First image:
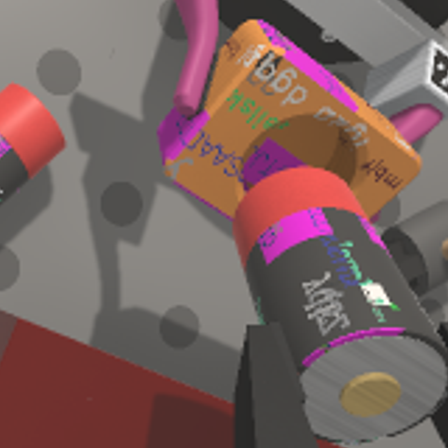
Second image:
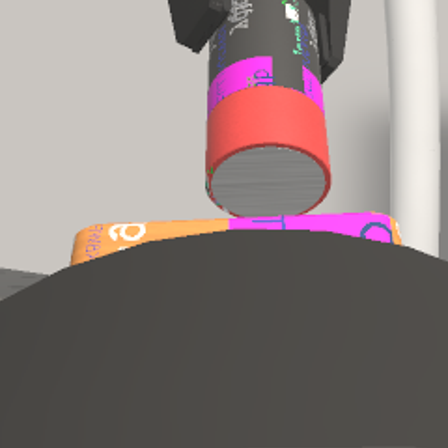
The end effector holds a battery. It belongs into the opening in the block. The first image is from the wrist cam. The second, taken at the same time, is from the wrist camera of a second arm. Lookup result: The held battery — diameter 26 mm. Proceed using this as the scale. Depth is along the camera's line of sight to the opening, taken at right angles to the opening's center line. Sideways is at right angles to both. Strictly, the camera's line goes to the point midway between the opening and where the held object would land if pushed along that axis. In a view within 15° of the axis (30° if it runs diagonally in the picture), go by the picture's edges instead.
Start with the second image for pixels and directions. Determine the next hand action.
Move the battery 7.8 mm left and 2.8 mm closer to the camera. Then push it straight in.
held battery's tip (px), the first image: (292, 220)
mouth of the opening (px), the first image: (301, 174)
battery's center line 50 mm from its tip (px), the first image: (368, 392)
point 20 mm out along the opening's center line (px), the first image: (324, 218)
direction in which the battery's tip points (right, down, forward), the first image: [0.01, -0.61, 0.79]
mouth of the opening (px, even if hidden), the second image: (229, 278)
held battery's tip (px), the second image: (268, 185)
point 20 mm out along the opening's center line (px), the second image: (229, 192)
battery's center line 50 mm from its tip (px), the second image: (262, 28)
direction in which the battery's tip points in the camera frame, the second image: [0.05, 0.78, -0.62]
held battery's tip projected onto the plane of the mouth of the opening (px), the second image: (272, 285)
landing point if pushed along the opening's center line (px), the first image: (269, 168)
